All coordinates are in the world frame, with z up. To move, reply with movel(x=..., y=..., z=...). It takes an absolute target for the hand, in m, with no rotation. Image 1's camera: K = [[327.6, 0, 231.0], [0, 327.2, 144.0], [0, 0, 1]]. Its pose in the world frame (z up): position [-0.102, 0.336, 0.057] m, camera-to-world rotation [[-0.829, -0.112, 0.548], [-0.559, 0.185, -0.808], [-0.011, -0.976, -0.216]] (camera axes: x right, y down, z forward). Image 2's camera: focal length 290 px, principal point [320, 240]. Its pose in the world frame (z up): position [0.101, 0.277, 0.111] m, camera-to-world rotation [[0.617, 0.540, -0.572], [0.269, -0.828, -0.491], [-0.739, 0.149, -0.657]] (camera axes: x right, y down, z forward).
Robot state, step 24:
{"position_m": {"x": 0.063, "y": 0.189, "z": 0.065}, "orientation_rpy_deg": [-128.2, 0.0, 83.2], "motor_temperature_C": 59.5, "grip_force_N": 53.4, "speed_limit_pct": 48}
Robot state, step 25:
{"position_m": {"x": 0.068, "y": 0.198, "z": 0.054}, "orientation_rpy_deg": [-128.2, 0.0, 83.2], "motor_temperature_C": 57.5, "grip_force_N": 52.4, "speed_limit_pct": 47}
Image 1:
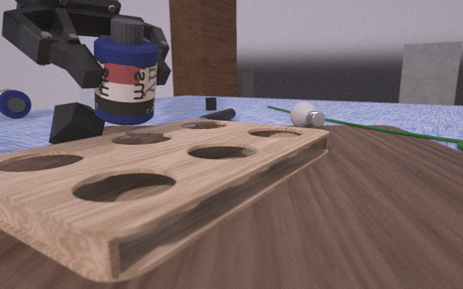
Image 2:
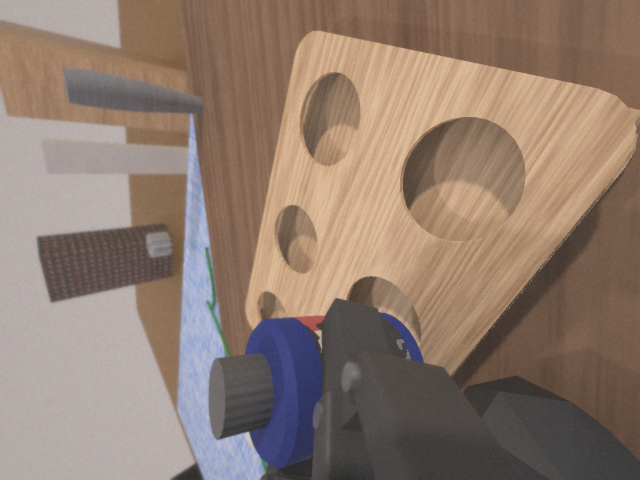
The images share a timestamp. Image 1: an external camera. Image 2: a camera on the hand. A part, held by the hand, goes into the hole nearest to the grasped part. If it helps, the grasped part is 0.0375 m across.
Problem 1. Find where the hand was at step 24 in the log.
{"x": 0.063, "y": 0.189, "z": 0.065}
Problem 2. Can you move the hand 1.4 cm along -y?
movel(x=0.068, y=0.184, z=0.054)
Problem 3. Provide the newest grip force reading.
52.4 N
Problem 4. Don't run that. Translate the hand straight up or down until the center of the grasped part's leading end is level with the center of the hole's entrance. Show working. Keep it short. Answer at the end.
Now at {"x": 0.068, "y": 0.198, "z": 0.054}
Move by {"x": 0.000, "y": 0.000, "z": -0.014}
x: 0.068 + 0.000 = 0.068
y: 0.198 + 0.000 = 0.198
z: 0.054 - 0.014 = 0.040
Answer: movel(x=0.068, y=0.198, z=0.040)
